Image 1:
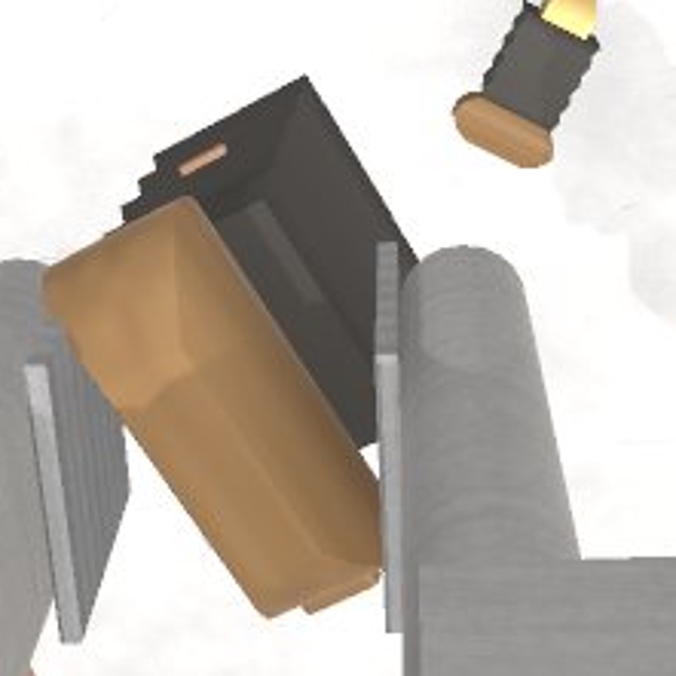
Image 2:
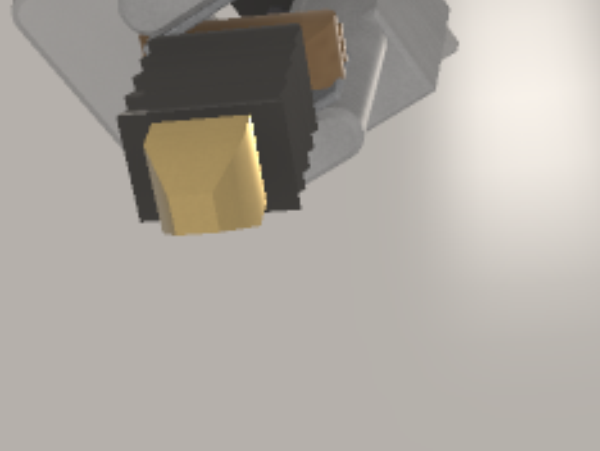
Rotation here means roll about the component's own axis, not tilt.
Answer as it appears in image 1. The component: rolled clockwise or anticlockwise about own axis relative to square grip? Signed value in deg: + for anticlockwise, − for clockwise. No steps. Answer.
27.7
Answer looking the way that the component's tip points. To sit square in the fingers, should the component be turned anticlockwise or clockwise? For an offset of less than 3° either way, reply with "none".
Clockwise
